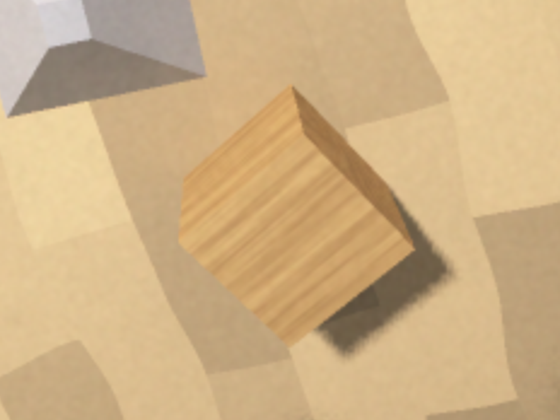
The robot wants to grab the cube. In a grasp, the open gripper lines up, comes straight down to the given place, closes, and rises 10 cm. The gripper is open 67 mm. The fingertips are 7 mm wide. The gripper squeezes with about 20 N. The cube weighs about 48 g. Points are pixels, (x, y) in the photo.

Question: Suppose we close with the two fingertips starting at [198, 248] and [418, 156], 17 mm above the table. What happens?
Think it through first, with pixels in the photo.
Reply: Way in: clear.
The fingers overlap it by 26 mm from their tips.
Width at the pads: 47 mm
Once gripped, the pads press on it about 20° from head-on.
Weight: about 48 g
Center of mass: [290, 211], 2 mm horizontally from the middle of where it's gripped
The pads can hold that.
Answer: It's held firmly, and lifts cleanly.
